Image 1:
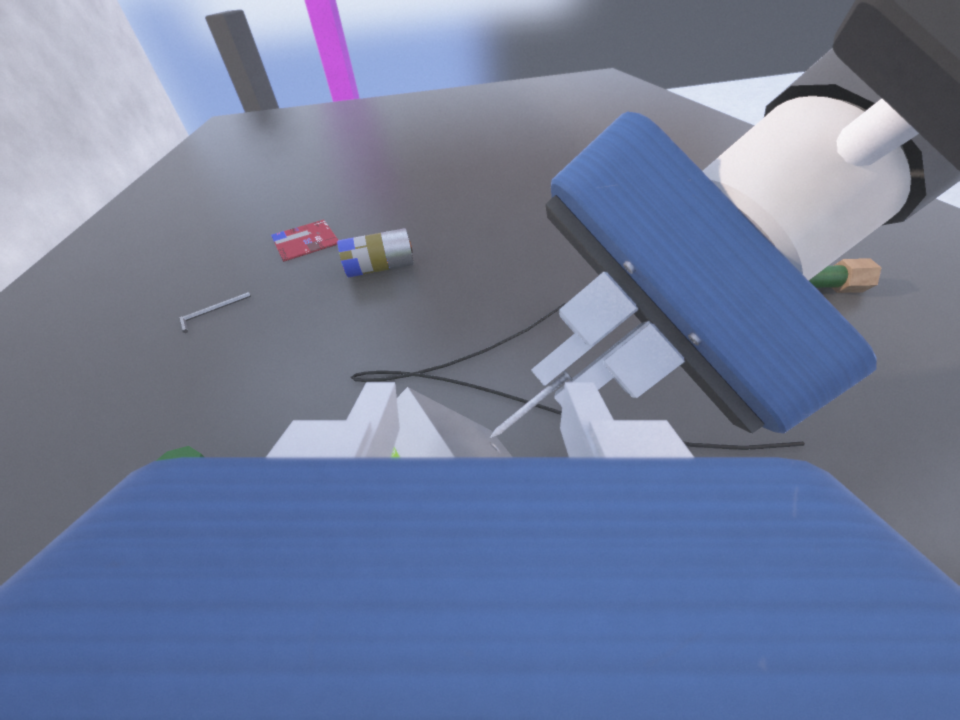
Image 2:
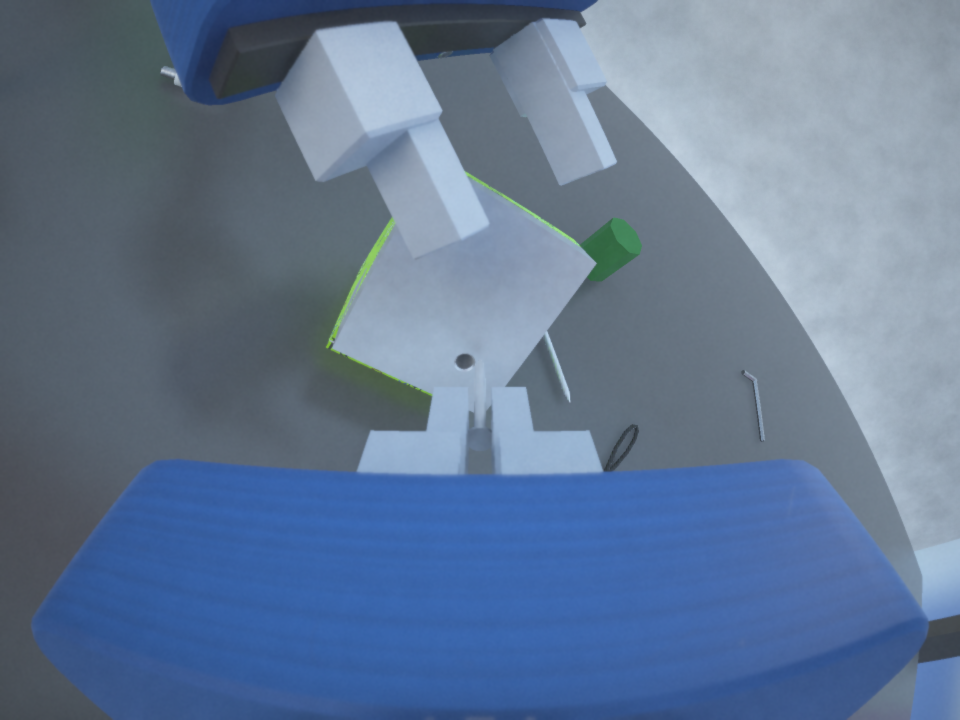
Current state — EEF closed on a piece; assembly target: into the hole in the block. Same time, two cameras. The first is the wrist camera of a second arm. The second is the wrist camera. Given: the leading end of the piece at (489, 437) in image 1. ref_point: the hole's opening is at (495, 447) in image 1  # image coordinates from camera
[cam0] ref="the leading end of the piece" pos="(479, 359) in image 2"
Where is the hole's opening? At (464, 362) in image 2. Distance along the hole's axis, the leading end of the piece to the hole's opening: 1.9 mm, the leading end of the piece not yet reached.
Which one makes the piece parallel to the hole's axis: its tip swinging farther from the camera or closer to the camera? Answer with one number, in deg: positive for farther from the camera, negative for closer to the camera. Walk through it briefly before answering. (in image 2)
Tip at (479, 359)
30 mm back along its center line: (479, 408)
If it were straight, that would be at (492, 416)
The difference has a component of 9.5 px closer to the camera
At about 2.94 px/mm, that's 9.5 / 2.94 = 3.2 mm
Its back end leans asin(3.2 / 30) = 6° that way, so its tip points farther from the camera
So: -6

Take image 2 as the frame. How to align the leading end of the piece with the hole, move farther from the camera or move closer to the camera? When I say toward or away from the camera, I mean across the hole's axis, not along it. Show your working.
Image 2: tip at (479, 359), hole at (464, 362)
Image 1: tip at (489, 437), hole at (495, 447)
Let g be the gap along the axis, d the offset away from image 2's camera, and s the offset to the right in image 2
s ≈ 5.0 mm
In image 2 it looks -0.2 mm out along the axis: 0.52 g + 0.85 d - 0.03 s = -0.2
In image 1 it looks 1.4 mm out along the axis: 0.98 g + 0.21 d - 0.04 s = 1.4
Solving: g = 1.9 mm, d = -1.2 mm
So: Farther

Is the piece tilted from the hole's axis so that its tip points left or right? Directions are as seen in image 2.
Right

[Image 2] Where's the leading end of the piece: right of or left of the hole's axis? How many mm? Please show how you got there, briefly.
Tip at (479, 359), hole at (464, 362)
Gap along the axis ≈ 1.9 mm
Pushed straight in, it lands at (479, 356)
Its miss has a component of 15.5 px right
Scale that way ≈ 3.07 px/mm
Offset = 15.5 / 3.07 = 5.0 mm
So: 5.0 mm right

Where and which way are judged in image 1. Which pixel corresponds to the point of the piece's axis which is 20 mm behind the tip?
(524, 409)

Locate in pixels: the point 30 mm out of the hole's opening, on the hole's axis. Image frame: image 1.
(541, 399)

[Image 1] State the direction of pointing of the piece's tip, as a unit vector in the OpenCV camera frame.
[-0.74, 0.64, 0.19]

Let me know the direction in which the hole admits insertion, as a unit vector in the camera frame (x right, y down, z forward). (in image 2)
[-0.11, -0.51, 0.85]

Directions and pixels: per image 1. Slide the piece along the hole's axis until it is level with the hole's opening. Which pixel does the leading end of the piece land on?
(486, 440)

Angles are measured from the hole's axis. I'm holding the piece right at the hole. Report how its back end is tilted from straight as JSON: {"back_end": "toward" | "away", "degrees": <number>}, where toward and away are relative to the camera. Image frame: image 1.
{"back_end": "toward", "degrees": 5}

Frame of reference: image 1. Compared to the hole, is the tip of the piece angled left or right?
Left.

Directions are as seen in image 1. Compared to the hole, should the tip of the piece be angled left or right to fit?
Right.
